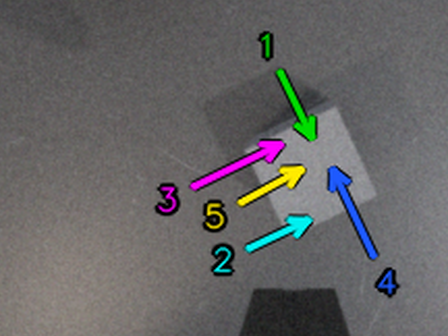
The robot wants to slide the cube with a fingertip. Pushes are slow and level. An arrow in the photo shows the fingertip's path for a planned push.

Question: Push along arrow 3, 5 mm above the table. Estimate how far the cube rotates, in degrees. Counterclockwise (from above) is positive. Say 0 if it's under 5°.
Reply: -31
